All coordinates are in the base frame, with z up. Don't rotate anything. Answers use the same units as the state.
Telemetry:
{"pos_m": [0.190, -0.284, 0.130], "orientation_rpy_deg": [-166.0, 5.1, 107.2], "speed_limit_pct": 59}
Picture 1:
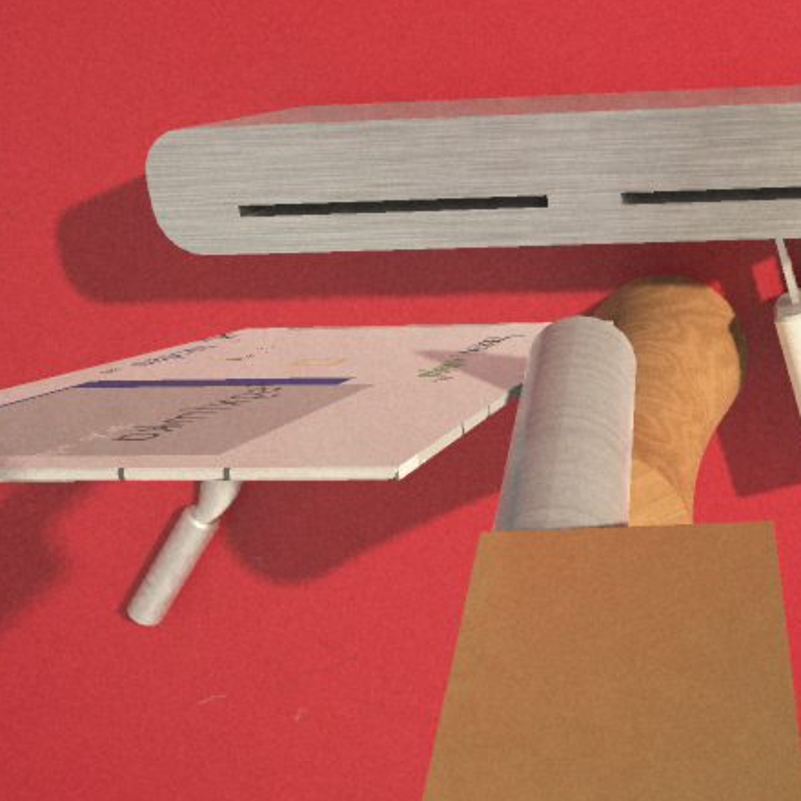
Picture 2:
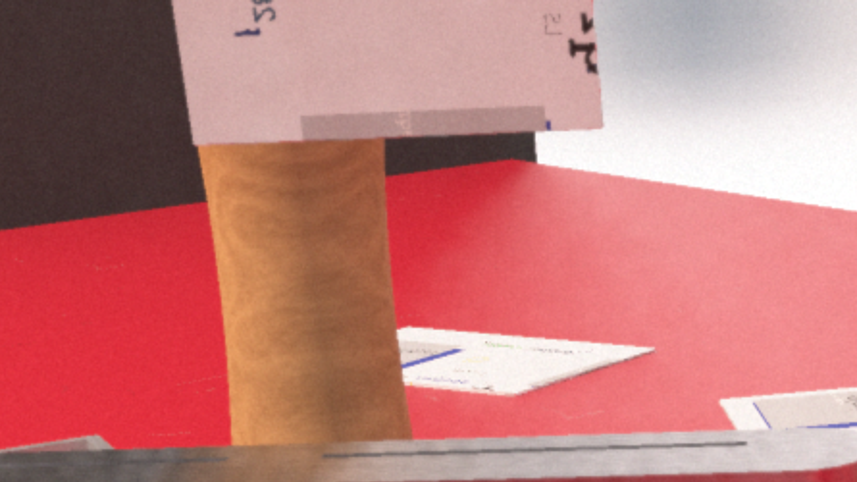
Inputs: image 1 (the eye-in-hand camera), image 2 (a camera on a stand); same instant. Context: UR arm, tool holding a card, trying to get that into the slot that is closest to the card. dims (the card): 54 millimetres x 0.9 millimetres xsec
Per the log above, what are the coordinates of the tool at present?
[0.190, -0.284, 0.130]

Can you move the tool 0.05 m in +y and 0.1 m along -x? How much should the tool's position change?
[-0.100, 0.050, 0.000]
